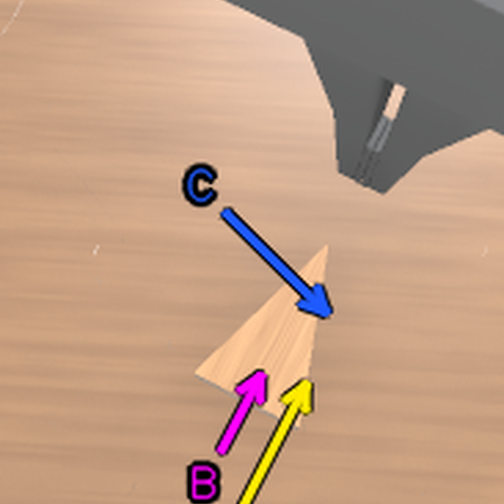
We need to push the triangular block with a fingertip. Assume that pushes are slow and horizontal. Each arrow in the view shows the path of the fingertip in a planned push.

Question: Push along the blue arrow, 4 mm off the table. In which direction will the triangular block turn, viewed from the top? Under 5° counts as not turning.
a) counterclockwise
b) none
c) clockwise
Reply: c
